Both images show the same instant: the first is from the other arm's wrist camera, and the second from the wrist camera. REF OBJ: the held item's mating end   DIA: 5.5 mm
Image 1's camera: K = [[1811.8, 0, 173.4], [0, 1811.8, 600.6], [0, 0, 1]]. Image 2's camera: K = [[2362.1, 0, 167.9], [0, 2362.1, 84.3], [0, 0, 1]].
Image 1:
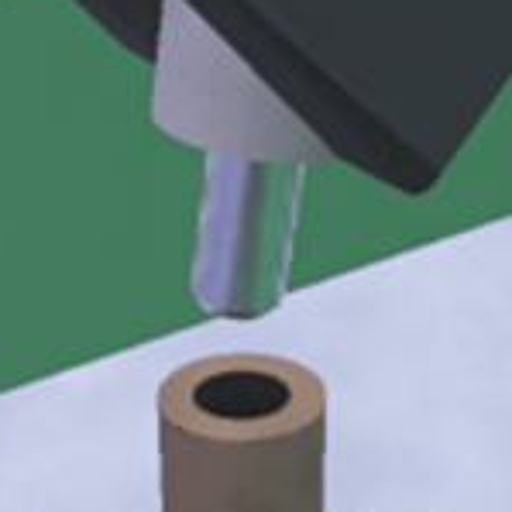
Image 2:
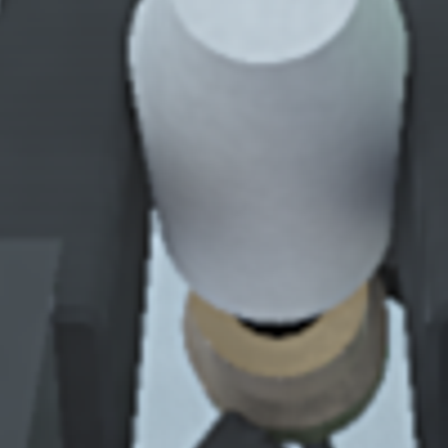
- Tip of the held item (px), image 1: (235, 307)
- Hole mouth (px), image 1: (241, 395)
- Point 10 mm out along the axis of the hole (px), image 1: (240, 246)
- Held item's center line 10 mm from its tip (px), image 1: (258, 142)
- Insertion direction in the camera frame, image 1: [0.03, 0.80, 0.60]
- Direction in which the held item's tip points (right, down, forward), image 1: [-0.11, 0.84, 0.53]
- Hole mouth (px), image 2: (278, 288)
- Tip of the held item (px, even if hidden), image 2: (278, 279)
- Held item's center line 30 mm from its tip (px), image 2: (267, 57)
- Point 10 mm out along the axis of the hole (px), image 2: (271, 256)
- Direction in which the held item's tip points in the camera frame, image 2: [0.06, 0.41, 0.91]
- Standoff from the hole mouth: 6.3 mm
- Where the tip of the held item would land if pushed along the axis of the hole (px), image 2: (282, 298)
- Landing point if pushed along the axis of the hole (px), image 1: (236, 400)
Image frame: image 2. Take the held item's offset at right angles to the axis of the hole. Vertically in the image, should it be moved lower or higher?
Higher
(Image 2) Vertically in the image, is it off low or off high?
Low
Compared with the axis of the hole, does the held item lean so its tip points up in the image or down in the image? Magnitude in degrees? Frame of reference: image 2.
Down, 9°
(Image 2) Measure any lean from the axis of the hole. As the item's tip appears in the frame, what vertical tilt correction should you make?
Tip tilted up
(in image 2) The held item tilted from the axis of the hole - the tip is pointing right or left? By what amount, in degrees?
Left, 1°
